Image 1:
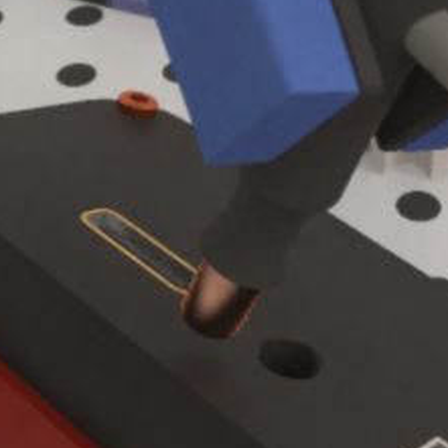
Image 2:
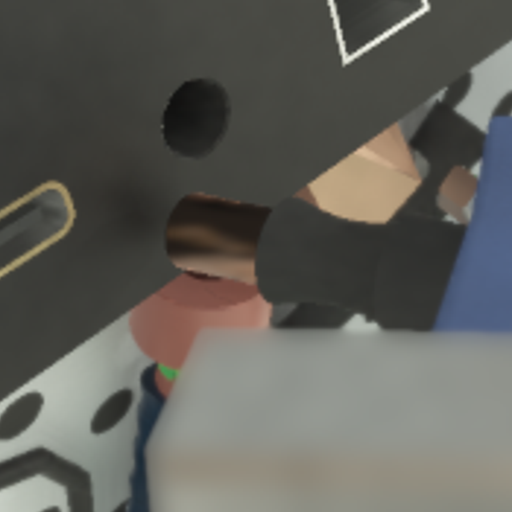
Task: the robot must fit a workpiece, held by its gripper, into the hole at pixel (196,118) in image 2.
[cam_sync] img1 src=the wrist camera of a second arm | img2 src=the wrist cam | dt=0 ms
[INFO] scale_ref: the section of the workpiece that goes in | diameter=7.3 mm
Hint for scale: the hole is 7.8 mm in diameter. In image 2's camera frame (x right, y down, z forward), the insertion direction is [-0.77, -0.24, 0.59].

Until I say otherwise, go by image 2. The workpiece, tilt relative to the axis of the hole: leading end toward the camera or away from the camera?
toward
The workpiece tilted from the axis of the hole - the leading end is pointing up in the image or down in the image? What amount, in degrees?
down, 9 degrees
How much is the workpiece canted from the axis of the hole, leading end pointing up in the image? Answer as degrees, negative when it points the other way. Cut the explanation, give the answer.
-9
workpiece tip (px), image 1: (210, 315)
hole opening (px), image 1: (289, 357)
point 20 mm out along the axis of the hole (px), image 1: (335, 210)
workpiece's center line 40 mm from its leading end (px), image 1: (362, 39)
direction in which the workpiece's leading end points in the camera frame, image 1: [-0.41, 0.66, 0.63]
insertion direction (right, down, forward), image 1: [-0.26, 0.84, 0.47]
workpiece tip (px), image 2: (186, 230)
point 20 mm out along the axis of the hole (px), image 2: (341, 170)
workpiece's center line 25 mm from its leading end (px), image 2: (421, 279)
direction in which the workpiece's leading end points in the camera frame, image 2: [-0.92, -0.16, 0.36]
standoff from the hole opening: 4.0 mm
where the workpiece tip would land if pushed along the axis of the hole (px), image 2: (160, 219)
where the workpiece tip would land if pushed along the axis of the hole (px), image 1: (203, 343)
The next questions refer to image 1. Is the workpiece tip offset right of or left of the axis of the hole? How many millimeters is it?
left, 10.1 mm
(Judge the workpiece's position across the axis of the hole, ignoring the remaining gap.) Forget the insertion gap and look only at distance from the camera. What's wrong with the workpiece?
Too close to the camera.
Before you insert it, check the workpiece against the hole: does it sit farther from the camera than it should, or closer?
Closer
